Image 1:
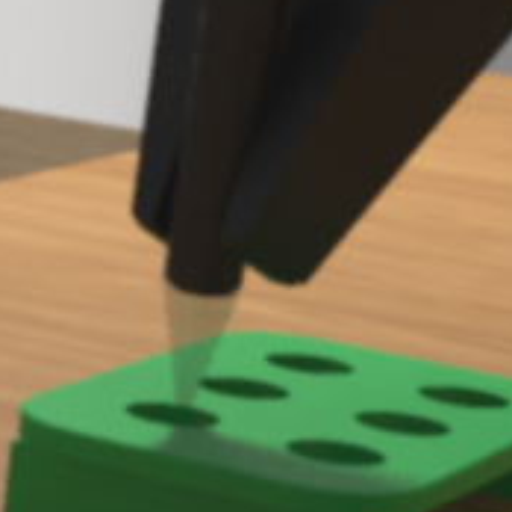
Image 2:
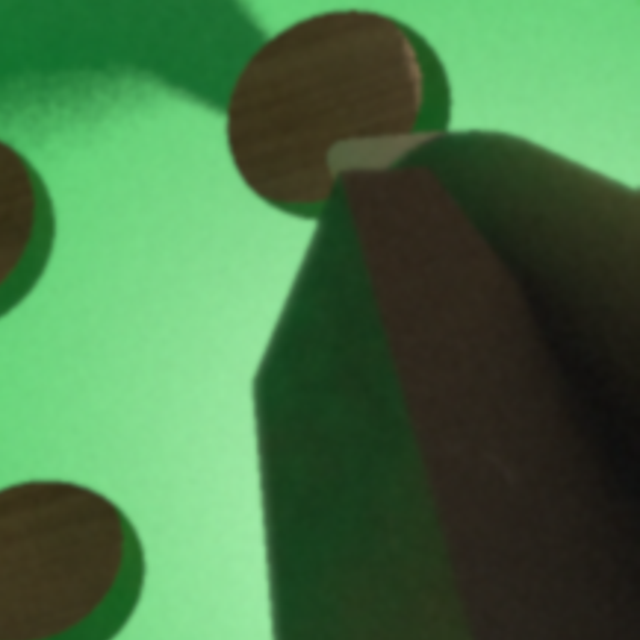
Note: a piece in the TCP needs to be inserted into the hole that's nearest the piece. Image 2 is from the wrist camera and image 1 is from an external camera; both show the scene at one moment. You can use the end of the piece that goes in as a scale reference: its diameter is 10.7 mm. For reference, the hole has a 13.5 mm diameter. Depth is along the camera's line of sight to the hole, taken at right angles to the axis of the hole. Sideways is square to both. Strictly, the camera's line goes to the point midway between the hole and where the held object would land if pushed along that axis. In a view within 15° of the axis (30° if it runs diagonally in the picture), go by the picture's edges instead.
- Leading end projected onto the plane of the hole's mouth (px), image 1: [182, 413]
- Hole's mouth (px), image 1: [172, 414]
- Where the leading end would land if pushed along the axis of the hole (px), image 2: [335, 151]
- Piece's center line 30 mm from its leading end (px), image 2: [572, 287]
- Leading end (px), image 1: [184, 404]
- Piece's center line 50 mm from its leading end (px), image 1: [235, 64]
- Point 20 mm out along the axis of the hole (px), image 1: [189, 277]
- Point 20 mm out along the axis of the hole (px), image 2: [511, 215]
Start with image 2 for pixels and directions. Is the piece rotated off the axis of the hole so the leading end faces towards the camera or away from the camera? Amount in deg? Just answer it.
Away, 7°
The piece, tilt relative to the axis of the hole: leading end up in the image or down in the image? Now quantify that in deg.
Down, 1°
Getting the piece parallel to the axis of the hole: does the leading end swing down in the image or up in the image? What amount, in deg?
Up, 1°
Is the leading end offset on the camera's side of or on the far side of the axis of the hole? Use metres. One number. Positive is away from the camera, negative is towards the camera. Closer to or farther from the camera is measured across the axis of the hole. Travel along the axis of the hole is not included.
0.001
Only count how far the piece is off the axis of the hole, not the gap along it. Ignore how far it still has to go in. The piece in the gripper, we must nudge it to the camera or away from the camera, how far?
To the camera, 1 mm.
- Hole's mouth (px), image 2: [338, 116]
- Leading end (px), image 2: [345, 157]
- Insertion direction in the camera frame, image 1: [-0.07, 0.98, 0.20]
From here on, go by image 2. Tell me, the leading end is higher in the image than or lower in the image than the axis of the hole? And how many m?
Lower, 0.002 m
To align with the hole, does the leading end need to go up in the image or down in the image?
Up
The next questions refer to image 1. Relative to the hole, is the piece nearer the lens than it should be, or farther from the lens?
Farther
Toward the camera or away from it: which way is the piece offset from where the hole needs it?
Away
